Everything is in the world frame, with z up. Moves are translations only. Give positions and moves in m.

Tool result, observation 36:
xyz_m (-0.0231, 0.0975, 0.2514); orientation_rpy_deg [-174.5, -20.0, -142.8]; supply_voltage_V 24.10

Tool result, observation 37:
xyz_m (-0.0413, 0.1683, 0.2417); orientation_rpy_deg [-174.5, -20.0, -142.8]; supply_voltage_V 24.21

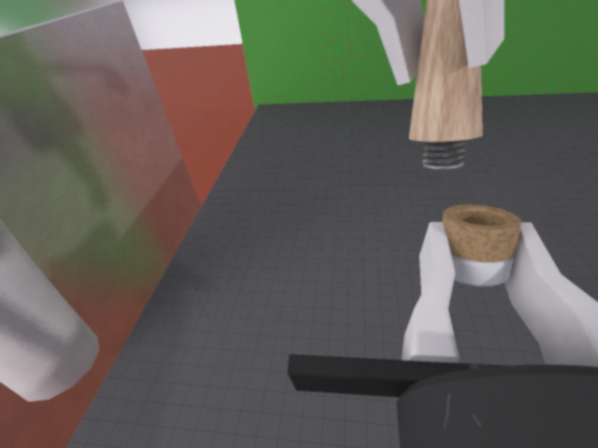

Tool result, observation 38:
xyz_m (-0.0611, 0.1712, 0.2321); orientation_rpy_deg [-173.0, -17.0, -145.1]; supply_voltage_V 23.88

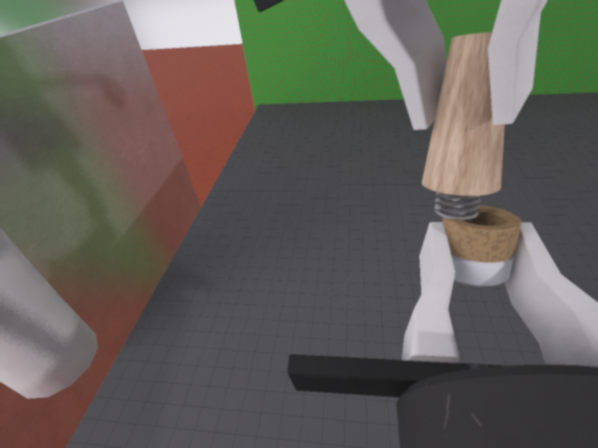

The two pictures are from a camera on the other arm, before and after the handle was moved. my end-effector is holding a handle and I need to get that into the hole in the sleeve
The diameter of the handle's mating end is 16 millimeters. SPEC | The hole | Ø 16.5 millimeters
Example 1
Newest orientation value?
[-173.0, -17.0, -145.1]
